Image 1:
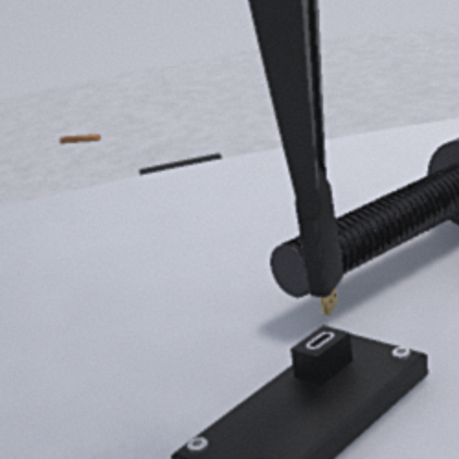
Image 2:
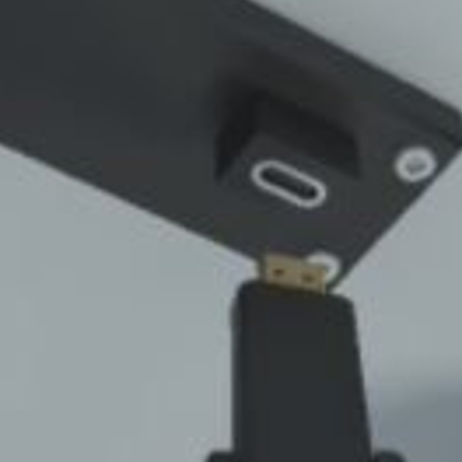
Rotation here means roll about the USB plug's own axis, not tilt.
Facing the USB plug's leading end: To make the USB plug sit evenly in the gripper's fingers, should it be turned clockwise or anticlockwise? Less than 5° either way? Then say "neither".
Clockwise
